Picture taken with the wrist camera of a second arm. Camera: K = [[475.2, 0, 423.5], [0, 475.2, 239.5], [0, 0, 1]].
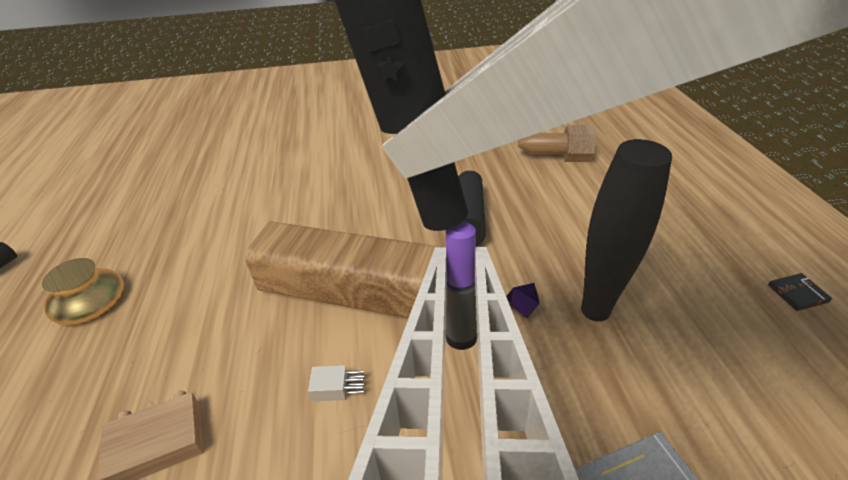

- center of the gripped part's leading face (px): (445, 217)
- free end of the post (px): (460, 226)
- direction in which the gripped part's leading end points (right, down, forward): [0.28, 0.79, 0.54]
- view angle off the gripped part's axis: 59 degrees
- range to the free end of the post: 15.8 cm
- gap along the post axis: 1.8 mm
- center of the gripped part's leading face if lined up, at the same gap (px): (460, 221)
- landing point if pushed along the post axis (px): (445, 222)
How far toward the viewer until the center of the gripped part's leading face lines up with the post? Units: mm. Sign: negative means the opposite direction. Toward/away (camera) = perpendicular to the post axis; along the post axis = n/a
2.8
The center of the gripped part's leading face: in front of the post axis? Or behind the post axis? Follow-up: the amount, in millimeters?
behind, 2.8 mm
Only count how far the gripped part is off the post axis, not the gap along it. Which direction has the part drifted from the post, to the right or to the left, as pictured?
It has drifted to the left.
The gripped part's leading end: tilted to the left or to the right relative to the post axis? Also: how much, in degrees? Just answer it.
right, 13 degrees
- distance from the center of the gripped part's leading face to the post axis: 5.7 mm
